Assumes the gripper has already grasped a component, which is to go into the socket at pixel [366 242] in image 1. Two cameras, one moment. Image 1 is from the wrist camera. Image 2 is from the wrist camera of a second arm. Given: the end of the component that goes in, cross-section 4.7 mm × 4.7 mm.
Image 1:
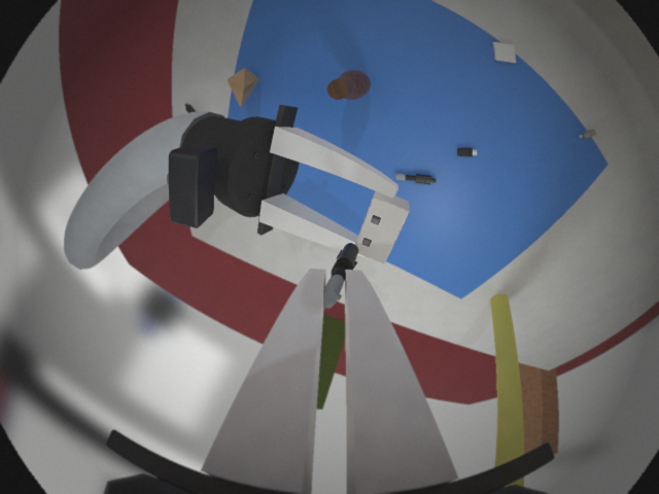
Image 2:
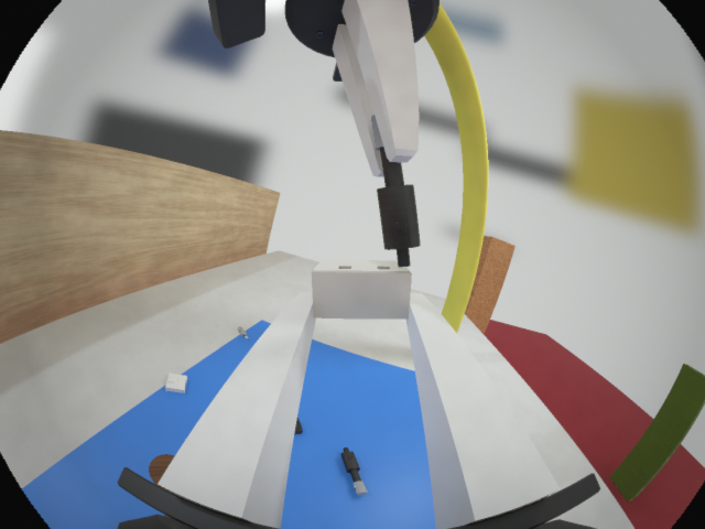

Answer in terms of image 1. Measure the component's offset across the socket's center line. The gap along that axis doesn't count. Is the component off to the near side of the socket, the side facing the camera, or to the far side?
far
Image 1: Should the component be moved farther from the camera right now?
No
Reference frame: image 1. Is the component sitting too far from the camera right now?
Yes
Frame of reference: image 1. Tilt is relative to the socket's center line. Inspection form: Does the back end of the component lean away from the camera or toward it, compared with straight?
The back end leans 8° toward the camera.
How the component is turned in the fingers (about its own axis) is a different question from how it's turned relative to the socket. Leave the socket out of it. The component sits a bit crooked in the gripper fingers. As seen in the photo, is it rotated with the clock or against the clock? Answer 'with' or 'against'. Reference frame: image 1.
with
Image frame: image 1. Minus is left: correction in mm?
8 mm
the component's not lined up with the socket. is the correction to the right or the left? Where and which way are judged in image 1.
to the right
